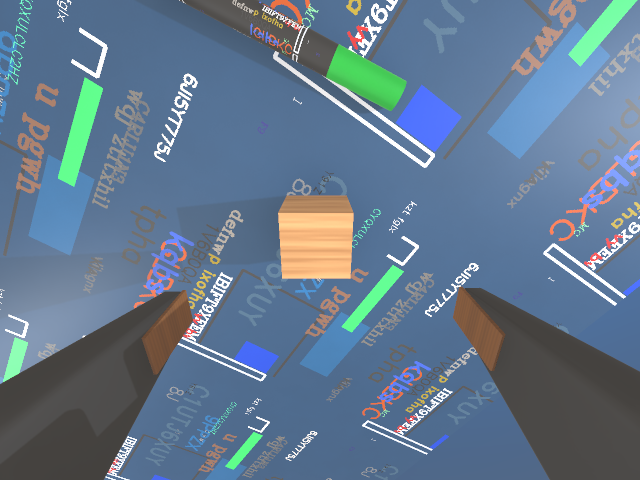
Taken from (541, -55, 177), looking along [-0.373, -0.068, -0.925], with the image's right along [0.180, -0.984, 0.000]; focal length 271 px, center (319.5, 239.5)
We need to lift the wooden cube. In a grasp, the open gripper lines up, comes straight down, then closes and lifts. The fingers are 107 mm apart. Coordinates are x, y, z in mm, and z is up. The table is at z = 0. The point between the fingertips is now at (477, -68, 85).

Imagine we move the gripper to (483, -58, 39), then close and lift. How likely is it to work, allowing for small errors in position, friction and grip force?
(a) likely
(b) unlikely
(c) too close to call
c
